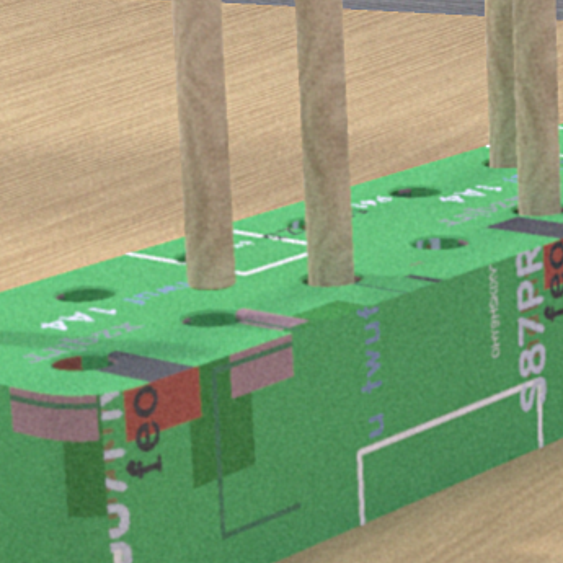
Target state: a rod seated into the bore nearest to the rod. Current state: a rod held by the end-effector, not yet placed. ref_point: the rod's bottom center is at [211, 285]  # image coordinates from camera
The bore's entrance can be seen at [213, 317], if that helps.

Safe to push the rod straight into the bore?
Yes. It's lined up and straight, so slide it straight in.
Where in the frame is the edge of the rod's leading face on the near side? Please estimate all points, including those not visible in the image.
[212, 291]
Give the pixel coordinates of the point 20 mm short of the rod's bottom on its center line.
[203, 129]
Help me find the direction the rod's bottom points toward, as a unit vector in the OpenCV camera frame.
[0.04, 0.97, 0.25]
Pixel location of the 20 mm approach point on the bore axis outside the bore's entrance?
[204, 163]
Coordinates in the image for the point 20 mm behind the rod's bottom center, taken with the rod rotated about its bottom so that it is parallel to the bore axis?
[203, 129]
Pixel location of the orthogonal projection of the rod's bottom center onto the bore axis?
[211, 284]
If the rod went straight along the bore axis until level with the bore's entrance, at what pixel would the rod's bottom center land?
[213, 319]
